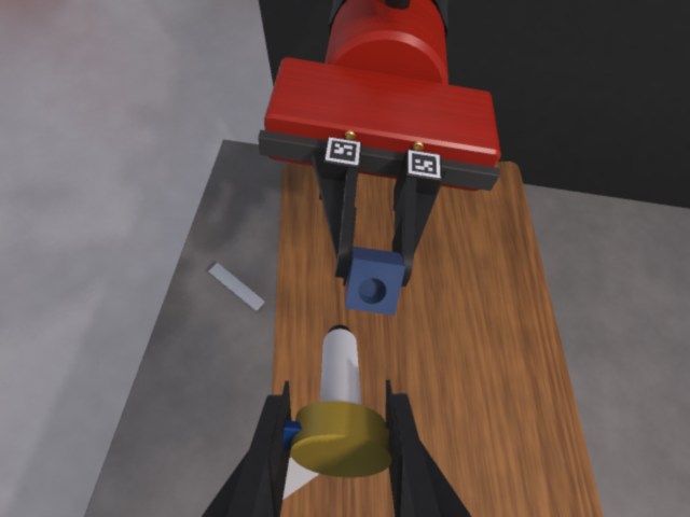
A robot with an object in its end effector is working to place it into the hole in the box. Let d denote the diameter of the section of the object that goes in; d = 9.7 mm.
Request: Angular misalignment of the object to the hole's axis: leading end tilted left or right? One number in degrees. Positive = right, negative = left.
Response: -1
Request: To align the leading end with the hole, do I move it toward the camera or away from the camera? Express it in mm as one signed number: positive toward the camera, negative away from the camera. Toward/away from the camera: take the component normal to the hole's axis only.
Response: 15.8
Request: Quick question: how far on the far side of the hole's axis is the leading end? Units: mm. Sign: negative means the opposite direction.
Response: 15.8
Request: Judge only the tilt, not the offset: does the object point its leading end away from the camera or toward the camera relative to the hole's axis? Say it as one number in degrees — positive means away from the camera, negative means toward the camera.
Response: 0
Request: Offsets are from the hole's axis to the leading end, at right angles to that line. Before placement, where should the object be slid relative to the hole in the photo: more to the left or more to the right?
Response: It should be slid more to the right.
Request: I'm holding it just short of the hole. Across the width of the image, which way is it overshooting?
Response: To the left.
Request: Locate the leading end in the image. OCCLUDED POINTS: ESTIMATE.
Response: x=339, y=335
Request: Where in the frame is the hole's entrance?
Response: x=372, y=291
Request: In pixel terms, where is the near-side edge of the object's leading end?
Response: x=338, y=324
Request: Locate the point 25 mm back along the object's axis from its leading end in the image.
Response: x=340, y=372
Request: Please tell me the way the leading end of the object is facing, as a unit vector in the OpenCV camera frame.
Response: [-0.02, -0.33, 0.94]
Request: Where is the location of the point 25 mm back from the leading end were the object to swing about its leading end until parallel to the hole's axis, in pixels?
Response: x=339, y=372
